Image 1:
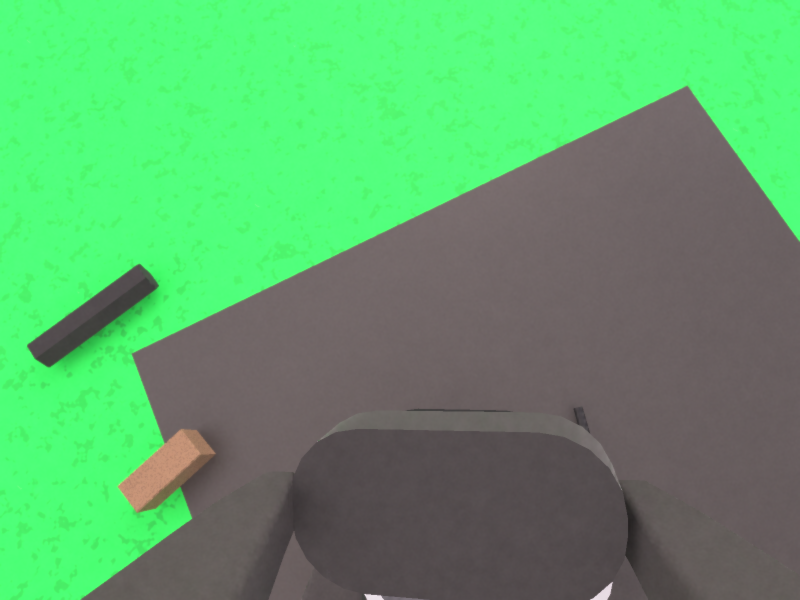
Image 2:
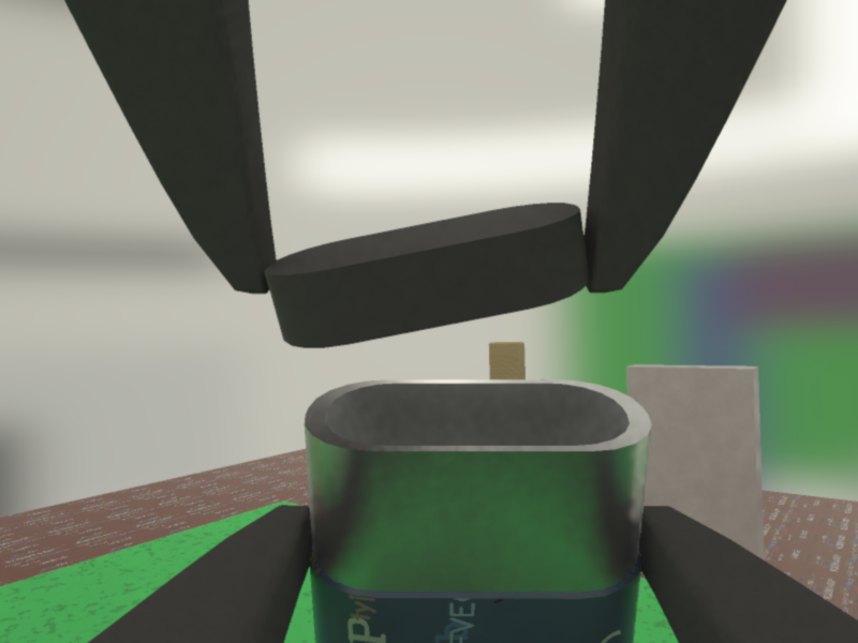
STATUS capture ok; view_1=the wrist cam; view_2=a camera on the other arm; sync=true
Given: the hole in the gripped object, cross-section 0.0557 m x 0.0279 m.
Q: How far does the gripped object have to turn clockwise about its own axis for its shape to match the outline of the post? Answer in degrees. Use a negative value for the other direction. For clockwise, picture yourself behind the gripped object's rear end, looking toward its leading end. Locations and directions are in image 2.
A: 3
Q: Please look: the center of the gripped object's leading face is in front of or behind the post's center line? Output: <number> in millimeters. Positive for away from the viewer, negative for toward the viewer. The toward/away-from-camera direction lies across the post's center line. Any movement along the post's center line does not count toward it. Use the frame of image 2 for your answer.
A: 21.8
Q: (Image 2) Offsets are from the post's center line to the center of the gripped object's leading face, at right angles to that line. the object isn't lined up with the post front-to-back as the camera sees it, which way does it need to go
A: forward, toward the camera
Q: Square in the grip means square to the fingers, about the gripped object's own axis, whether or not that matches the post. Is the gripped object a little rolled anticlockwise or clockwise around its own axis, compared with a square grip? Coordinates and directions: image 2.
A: anticlockwise
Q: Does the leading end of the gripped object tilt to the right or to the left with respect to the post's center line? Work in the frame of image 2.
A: right
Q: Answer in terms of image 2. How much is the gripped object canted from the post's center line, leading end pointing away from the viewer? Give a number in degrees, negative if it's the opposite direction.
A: 1
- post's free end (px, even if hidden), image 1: (484, 567)
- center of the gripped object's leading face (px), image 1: (458, 487)
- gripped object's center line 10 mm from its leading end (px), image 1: (451, 508)
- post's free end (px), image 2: (475, 410)
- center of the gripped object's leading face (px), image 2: (434, 304)
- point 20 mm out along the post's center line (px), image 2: (477, 290)
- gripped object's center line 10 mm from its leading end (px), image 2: (424, 253)
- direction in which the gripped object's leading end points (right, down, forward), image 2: [0.19, 0.94, 0.29]
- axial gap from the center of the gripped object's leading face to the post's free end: 11.9 mm
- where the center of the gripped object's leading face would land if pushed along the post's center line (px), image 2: (434, 363)
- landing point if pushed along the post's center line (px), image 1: (454, 466)
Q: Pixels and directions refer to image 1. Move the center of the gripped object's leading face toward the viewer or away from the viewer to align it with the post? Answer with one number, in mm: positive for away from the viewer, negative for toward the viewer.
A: 22.9
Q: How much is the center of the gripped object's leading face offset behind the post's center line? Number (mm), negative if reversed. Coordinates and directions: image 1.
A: -22.9
